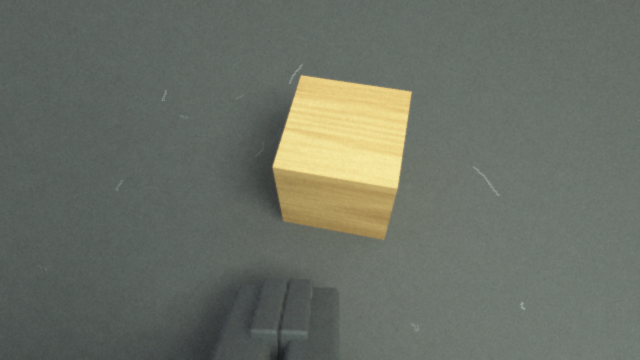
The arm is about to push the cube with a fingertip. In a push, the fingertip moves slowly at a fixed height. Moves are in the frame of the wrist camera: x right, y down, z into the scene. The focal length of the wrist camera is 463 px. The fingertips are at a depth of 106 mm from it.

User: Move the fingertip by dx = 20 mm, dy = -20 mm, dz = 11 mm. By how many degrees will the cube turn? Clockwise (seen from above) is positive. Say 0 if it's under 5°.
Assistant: -20

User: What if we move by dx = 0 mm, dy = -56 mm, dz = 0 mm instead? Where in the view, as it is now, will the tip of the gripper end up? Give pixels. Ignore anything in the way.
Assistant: (288, 60)

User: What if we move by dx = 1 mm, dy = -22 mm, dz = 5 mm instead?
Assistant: (292, 208)
